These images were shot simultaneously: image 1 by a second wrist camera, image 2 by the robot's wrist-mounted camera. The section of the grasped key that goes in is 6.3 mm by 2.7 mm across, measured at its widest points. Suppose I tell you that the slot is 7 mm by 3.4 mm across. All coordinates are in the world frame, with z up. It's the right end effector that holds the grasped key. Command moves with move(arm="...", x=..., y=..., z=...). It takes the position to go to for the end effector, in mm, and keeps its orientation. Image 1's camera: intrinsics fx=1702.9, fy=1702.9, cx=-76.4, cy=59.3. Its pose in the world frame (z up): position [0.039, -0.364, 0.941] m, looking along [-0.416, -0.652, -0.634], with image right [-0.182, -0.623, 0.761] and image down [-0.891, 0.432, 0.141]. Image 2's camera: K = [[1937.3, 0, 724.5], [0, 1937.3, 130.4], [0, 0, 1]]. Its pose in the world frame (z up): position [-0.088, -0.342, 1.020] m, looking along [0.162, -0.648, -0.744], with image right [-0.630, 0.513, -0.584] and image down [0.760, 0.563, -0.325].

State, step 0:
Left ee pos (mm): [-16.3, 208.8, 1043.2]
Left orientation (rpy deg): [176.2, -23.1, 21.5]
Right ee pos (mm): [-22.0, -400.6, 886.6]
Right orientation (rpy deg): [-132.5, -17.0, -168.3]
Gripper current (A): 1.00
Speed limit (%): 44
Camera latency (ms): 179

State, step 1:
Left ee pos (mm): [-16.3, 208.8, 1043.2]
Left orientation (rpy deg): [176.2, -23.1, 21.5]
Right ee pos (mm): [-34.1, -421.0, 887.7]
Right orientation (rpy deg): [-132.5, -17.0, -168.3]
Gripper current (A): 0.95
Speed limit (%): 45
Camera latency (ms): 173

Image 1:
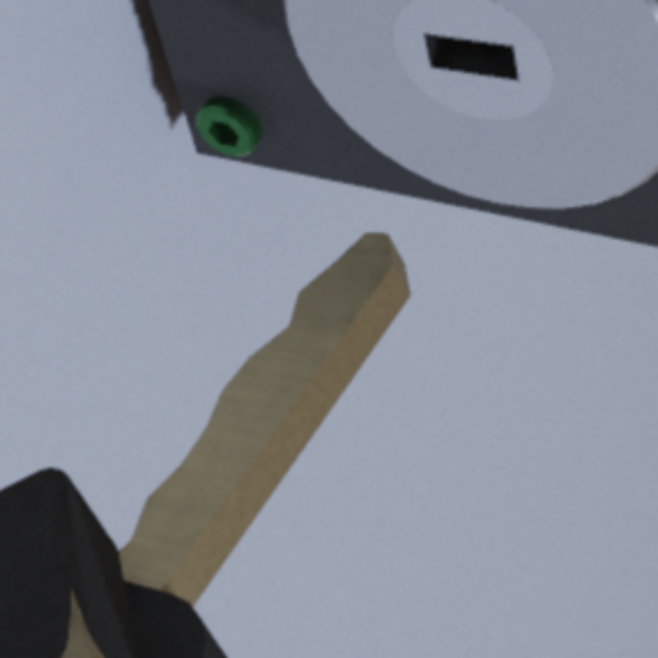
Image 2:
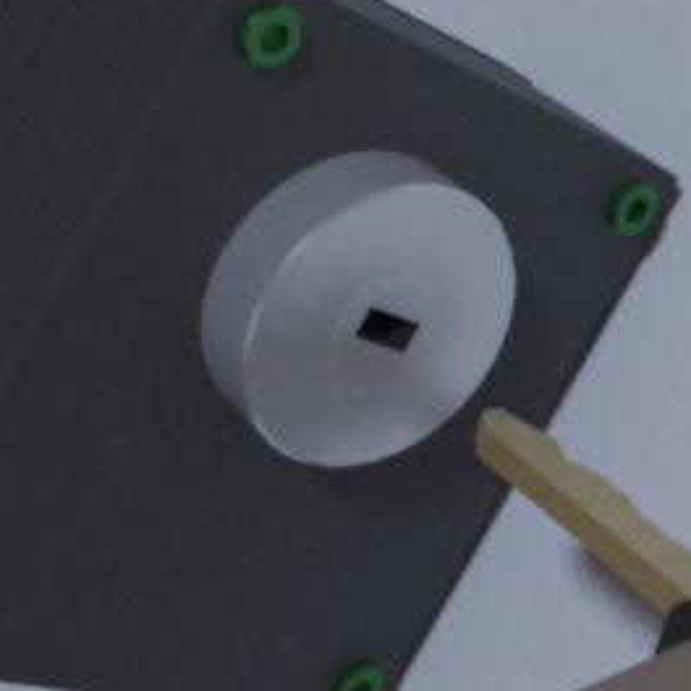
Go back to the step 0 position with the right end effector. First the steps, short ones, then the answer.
Now at [-34.1, -421.0, 887.7]
Move by [12.1, 20.4, -1.1]
x: -34.1 + 12.1 = -22.0
y: -421.0 + 20.4 = -400.6
z: 887.7 - 1.1 = 886.6
Answer: move(arm="right", x=-22.0, y=-400.6, z=886.6)
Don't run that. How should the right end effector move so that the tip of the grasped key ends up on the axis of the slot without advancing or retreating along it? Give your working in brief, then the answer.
Now at [-34.1, -421.0, 887.7]
Move by [0.1, 0.0, -2.2]
x: -34.1 + 0.1 = -34.0
y: -421.0 + 0.0 = -421.0
z: 887.7 - 2.2 = 885.5
Answer: move(arm="right", x=-34.0, y=-421.0, z=885.5)
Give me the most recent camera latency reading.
173 ms
